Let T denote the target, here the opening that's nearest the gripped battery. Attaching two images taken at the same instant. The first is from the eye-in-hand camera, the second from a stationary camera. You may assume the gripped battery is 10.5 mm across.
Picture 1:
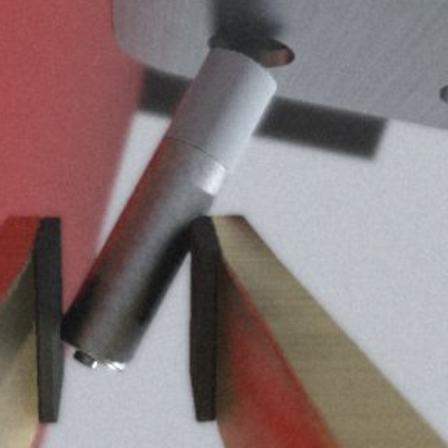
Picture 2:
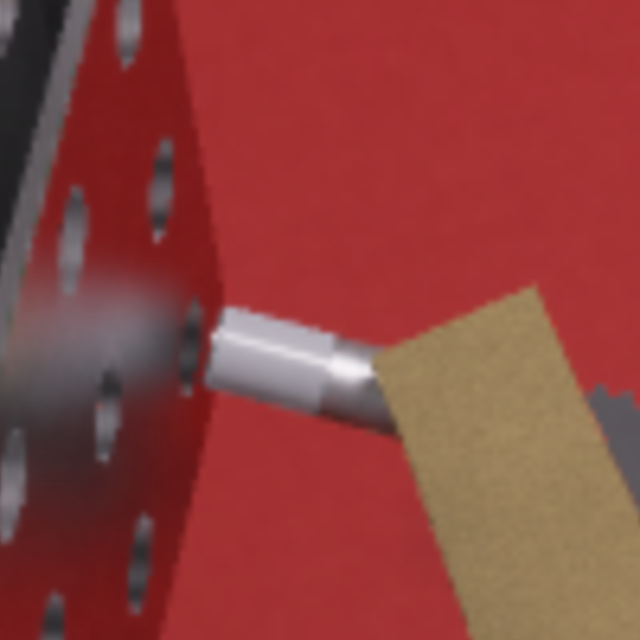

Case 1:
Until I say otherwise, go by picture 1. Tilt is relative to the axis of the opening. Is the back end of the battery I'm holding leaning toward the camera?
Yes.

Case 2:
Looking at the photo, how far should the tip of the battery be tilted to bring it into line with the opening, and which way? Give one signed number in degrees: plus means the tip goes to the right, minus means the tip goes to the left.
-16.1°
